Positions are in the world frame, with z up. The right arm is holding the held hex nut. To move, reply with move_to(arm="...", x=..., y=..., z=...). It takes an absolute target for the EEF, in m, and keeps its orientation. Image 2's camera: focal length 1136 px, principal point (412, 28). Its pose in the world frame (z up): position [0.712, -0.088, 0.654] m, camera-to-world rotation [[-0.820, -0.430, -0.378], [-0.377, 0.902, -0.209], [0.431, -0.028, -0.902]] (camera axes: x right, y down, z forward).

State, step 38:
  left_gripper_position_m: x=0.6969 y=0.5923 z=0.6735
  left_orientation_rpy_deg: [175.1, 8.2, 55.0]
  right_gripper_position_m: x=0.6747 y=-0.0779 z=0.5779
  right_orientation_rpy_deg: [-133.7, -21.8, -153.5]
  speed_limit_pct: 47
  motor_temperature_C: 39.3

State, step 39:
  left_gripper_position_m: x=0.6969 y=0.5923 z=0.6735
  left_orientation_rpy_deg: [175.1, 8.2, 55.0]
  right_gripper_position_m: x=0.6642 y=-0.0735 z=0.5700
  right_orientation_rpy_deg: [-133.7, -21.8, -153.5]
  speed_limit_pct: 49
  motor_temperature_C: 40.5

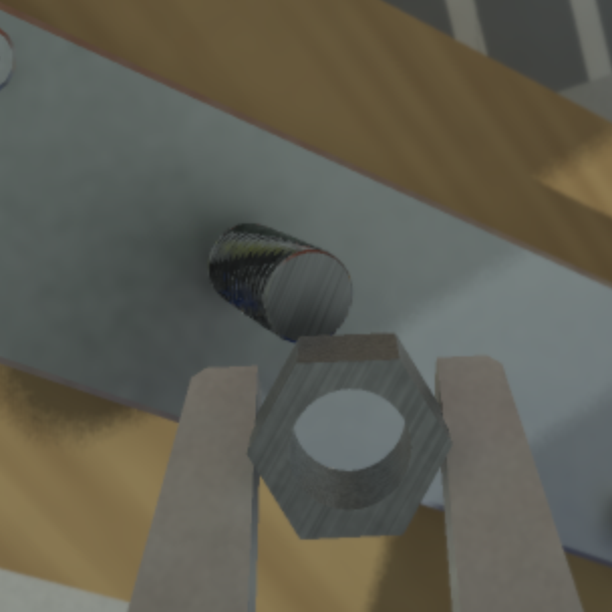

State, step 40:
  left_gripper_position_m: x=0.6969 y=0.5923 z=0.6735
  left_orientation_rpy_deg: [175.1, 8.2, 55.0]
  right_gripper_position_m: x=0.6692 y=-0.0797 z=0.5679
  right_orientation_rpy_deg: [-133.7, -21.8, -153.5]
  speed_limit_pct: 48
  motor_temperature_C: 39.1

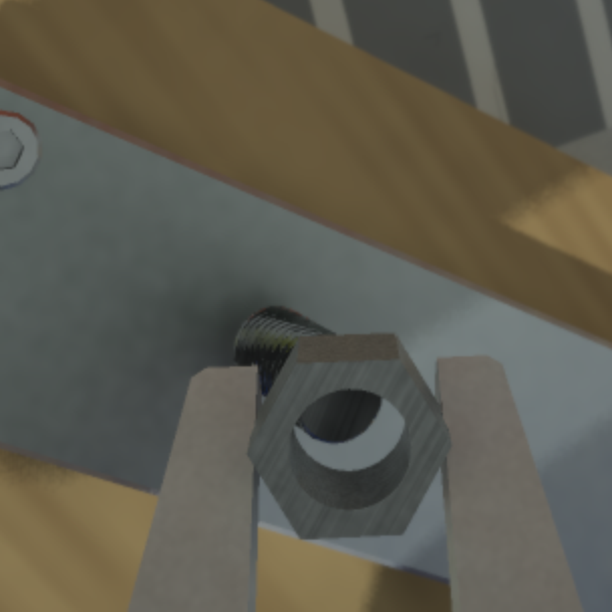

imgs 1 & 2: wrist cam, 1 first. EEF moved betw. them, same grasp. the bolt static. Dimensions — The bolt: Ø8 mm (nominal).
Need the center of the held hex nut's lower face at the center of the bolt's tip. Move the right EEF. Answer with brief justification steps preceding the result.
Now at x=0.6692 y=-0.0797 z=0.5679
Move by x=-0.0001 y=-0.0008 z=-0.0028
x: 0.6692 - 0.0001 = 0.6691
y: -0.0797 - 0.0008 = -0.0805
z: 0.5679 - 0.0028 = 0.5651
=> move_to(arm="right", x=0.6691, y=-0.0805, z=0.5651)
